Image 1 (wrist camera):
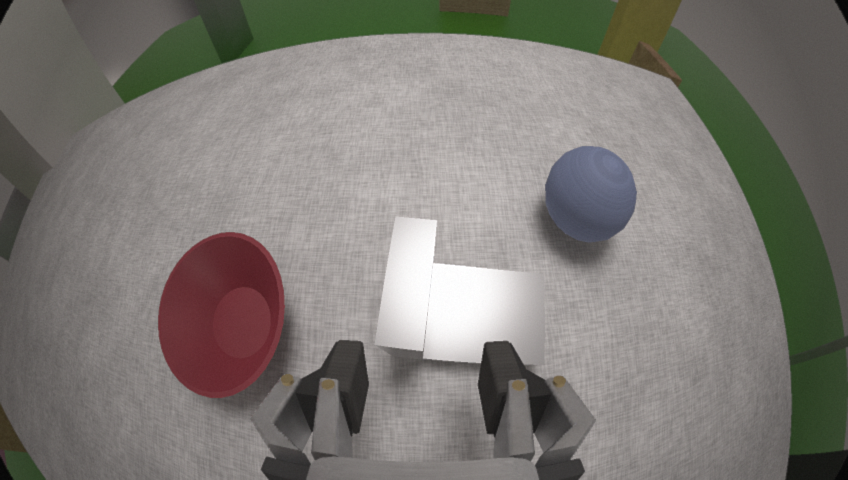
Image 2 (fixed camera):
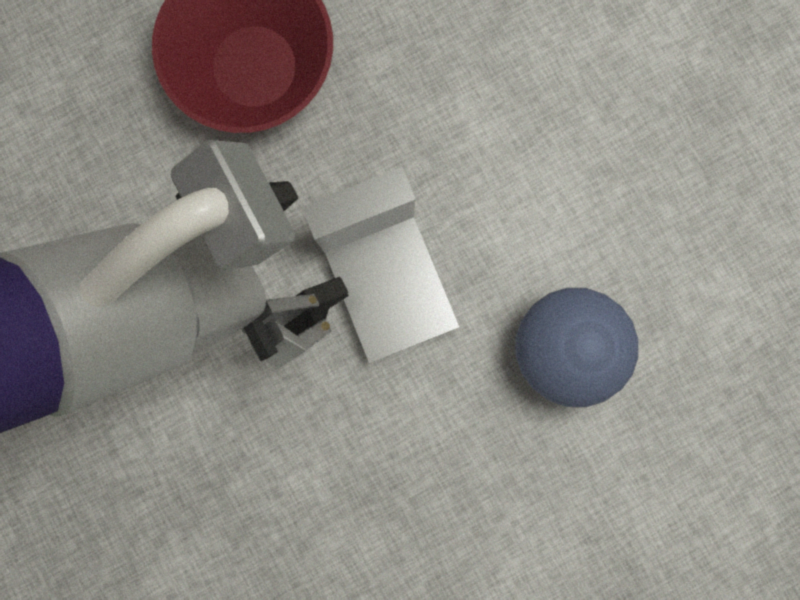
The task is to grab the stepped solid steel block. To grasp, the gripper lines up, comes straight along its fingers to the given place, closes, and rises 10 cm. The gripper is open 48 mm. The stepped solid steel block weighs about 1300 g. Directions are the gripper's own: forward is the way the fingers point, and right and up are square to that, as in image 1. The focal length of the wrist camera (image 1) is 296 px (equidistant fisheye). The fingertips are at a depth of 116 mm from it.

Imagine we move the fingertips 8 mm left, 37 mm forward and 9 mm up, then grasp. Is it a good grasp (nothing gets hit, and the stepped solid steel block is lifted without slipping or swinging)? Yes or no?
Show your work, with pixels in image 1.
Open fingertips: (361, 302) and (455, 303)
Their height above the table: 45 mm
Way in: clear.
The fingers overlap it by 38 mm from their tips.
Width at the pads: 22 mm
Once gripped, the pads press on it head-on.
Weight: about 1300 g
Center of mass: (449, 309)
The pads can hold that.
Answer: Yes

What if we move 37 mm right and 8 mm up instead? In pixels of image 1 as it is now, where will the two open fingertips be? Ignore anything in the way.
(455, 352) and (563, 344)

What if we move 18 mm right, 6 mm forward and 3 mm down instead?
(410, 361) and (516, 358)

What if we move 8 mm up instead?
(364, 350) and (482, 350)

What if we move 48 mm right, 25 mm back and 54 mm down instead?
(473, 473) and (564, 459)

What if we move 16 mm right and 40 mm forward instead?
(408, 315) and (497, 314)

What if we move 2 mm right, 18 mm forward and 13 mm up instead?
(374, 317) and (481, 317)

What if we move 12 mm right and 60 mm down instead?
(400, 441) and (488, 438)
